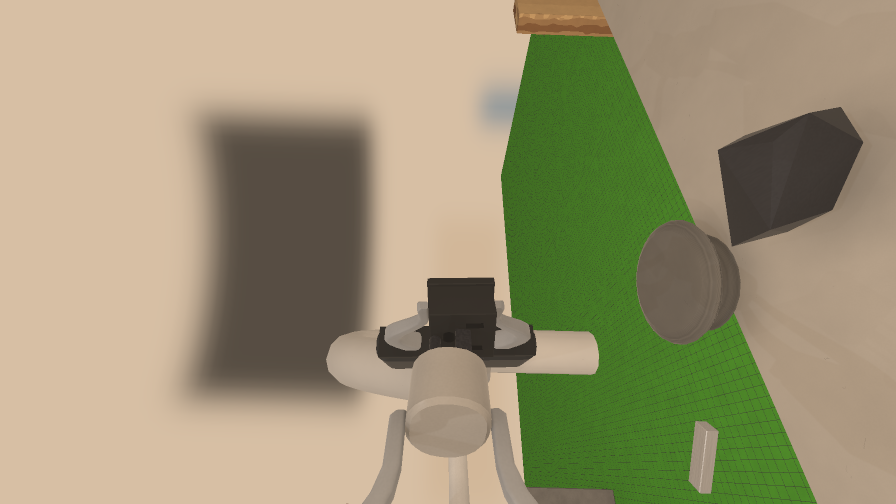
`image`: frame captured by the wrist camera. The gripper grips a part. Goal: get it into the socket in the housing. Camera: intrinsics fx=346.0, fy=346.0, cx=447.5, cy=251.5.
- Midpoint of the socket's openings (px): (462, 337)
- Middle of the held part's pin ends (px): (449, 340)
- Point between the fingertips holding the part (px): (447, 412)
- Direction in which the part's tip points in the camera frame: [0.01, -0.49, 0.87]

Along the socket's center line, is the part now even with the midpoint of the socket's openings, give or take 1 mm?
Yes
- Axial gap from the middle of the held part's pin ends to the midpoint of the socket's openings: 0.4 mm
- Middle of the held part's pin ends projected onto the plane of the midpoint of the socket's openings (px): (449, 339)
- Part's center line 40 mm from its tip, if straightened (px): (450, 429)

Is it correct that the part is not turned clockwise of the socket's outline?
No

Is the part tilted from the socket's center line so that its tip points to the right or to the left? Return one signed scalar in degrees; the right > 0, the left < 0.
+1

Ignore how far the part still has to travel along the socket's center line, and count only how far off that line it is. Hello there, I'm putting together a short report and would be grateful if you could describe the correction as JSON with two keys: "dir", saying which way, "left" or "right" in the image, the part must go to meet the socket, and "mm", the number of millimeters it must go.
{"dir": "right", "mm": 5.9}

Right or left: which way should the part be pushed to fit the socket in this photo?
It should be pushed to the right.

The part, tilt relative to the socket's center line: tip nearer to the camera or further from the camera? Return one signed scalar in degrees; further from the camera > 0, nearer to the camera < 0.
+1

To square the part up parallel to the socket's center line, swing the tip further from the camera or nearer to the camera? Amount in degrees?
Nearer, 1 degree
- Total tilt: 2 degrees
